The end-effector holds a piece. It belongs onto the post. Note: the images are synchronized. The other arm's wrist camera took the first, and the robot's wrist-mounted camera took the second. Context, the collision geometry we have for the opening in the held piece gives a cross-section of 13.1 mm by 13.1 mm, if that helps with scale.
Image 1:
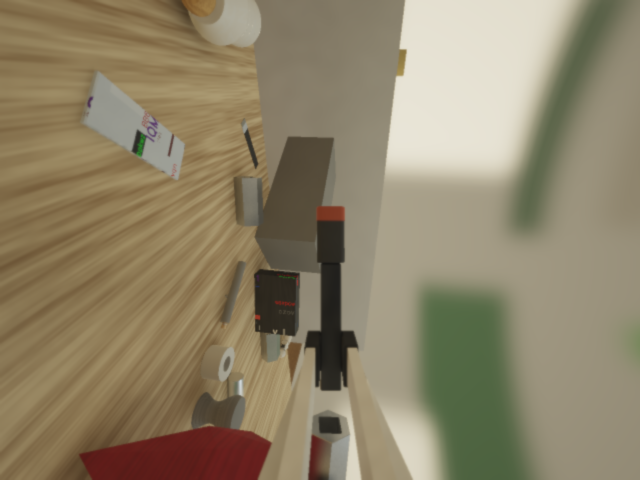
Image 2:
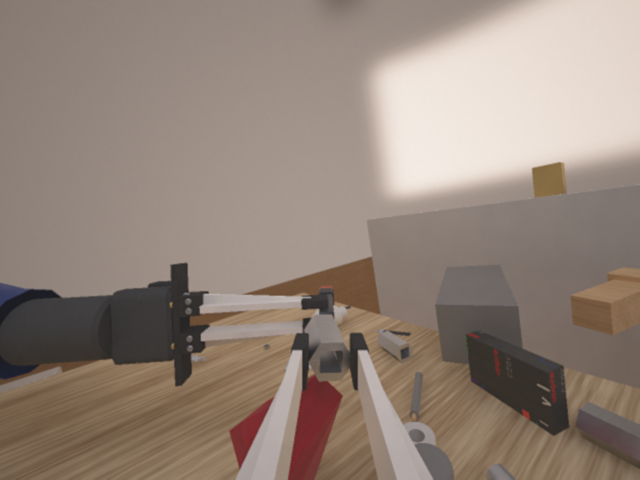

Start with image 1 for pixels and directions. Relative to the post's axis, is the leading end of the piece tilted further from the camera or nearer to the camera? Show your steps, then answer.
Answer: Leading end at (329, 424)
30 mm back along its center line: (325, 472)
If it were straight, that would be at (329, 478)
The difference has a component of 5.2 px further from the camera
At about 1.4 px/mm, that's 5.2 / 1.4 = 3.7 mm
Its tail end leans asin(3.7 / 30) = 7° that way, so its leading end points nearer to the camera
Answer: nearer

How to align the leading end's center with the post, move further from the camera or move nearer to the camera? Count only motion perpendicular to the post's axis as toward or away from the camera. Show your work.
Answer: Image 1: leading end at (329, 424), post at (330, 386)
Image 2: leading end at (322, 329), post at (326, 320)
Let g be the gap along the axis, d the offset away from image 1's camera, and s the offset to the right in image 1
s ≈ -0.6 mm
In image 1 it looks 19.9 mm out along the axis: 0.9 g - 0.43 d = 19.9
In image 2 it looks -3.7 mm across the axis (right is positive): 1.0 d - 0.04 s = -3.7
Solving: g = 20.3 mm, d = -3.7 mm
Answer: further

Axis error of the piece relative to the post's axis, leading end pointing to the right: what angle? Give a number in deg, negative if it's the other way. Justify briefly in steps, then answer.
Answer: Leading end at (329, 424)
30 mm back along its center line: (325, 472)
If it were straight, that would be at (329, 478)
The difference has a component of 4.6 px to the left
At about 1.68 px/mm, that's 4.6 / 1.68 = 2.7 mm
Its tail end leans asin(2.7 / 30) = 5° that way, so its leading end points to the right
Answer: +5

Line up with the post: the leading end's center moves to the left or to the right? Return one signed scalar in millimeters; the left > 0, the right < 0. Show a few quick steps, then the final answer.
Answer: Leading end at (329, 424), post at (330, 386)
Gap along the axis ≈ 20.3 mm
Pushed straight on, it lands at (329, 389)
Its miss has a component of 1.0 px to the left
Scale that way ≈ 1.65 px/mm
Offset = 1.0 / 1.65 = 0.6 mm
Answer: -0.6
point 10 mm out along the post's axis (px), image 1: (330, 403)
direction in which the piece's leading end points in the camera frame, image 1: [0.09, -0.99, -0.06]
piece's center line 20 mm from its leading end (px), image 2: (325, 341)
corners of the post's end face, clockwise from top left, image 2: (319, 313), (333, 313), (333, 326), (320, 327)
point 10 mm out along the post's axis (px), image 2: (326, 323)
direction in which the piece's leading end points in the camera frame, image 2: [-0.13, -0.08, 0.99]
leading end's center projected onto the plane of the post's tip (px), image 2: (322, 321)
